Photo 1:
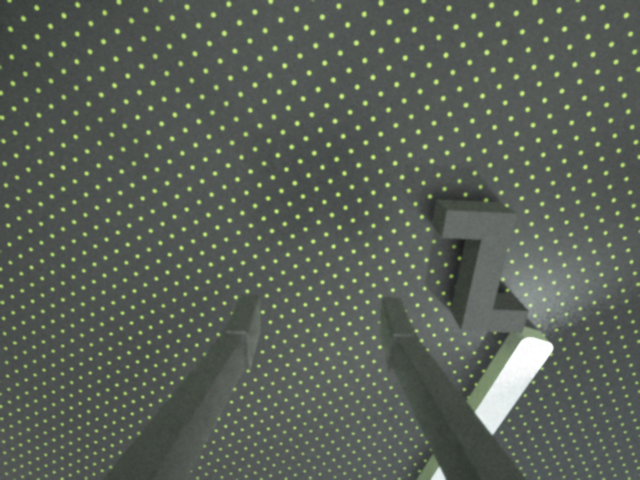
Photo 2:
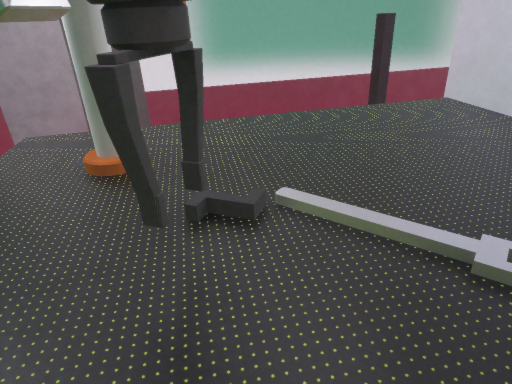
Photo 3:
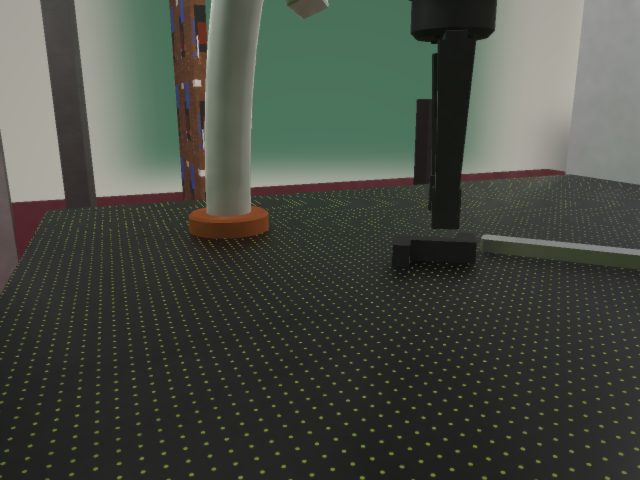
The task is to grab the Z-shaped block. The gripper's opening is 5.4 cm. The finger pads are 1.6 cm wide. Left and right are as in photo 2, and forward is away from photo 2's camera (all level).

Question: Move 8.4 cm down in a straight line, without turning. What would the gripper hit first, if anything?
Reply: The table
